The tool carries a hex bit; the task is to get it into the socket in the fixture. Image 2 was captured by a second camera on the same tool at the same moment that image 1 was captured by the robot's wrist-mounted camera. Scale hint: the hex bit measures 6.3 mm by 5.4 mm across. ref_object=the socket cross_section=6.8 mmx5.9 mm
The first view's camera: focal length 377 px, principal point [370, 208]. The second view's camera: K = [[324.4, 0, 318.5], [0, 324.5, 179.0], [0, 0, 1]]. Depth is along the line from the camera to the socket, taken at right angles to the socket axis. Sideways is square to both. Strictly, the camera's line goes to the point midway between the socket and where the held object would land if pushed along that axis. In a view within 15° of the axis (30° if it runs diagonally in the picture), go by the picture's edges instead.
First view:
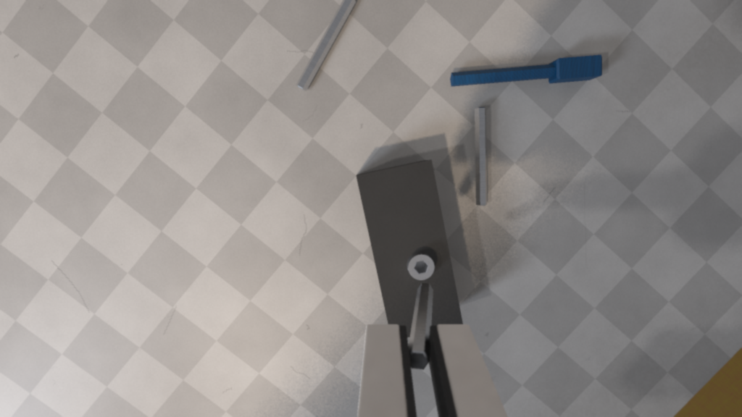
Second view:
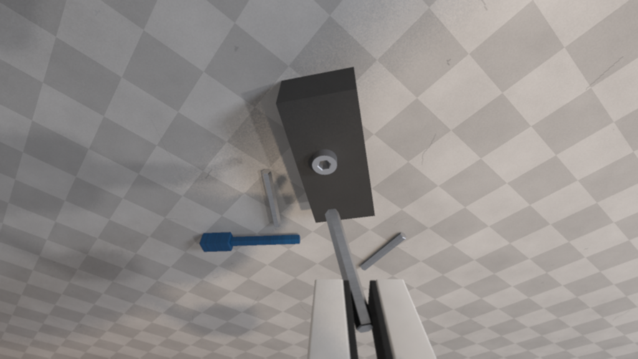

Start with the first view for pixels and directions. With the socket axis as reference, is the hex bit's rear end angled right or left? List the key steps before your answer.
Tip at [425, 289]
50 mm back along its center line: [418, 354]
If it were straight, that would be at [455, 348]
The difference has a component of 35.8 px left
At about 3.6 px/mm, that's 35.8 / 3.6 = 9.9 mm
Its rear end leans asin(9.9 / 50) = 11° that way, so its tip points right
Answer: Left
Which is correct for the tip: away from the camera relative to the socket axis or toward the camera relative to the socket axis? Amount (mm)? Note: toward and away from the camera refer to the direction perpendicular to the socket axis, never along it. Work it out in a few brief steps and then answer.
The first view: tip at [425, 289], socket at [421, 267]
The second view: tip at [331, 212], socket at [324, 165]
Let g be the gap along the axis, d the offset away from the first view's camera, and s the offset to the right in the first view
s ≈ -3.1 mm
In the first view it looks 8.4 mm out along the axis: 0.31 g + 0.95 d + 0.02 s = 8.4
In the second view it looks 21.2 mm out along the axis: 0.64 g - 0.67 d + 0.37 s = 21.2
Solving: g = 33.0 mm, d = -1.9 mm
Answer: Toward, 1.9 mm
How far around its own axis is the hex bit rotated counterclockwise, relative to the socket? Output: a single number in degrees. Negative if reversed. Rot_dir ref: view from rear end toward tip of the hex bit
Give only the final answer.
-12
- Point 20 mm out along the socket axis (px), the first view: [428, 279]
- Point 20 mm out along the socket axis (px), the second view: [324, 192]
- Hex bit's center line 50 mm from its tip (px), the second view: [362, 319]
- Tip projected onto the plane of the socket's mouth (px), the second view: [331, 165]
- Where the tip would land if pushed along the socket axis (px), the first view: [414, 267]
